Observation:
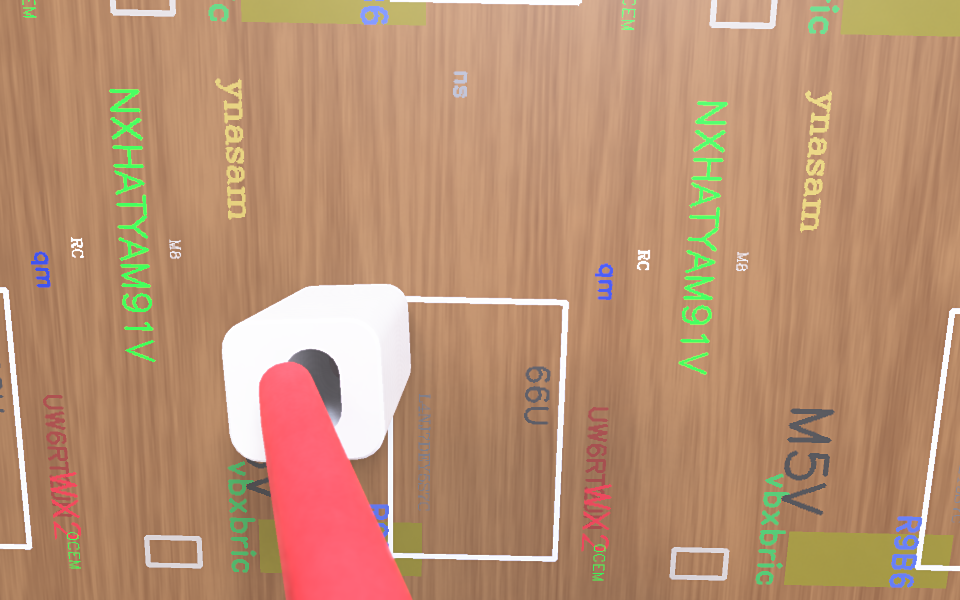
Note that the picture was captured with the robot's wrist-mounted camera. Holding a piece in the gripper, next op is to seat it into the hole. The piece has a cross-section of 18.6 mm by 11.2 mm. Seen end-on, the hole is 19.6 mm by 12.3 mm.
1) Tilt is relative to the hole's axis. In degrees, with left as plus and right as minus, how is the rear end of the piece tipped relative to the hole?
-20.8°
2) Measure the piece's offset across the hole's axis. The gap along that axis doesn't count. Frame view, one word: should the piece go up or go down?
up
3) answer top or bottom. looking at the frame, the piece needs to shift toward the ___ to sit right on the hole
top
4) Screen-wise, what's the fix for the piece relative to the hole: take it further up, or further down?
Take it further up on the screen.
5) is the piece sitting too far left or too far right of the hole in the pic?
too far left
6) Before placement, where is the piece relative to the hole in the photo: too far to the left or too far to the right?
It's too far to the left.
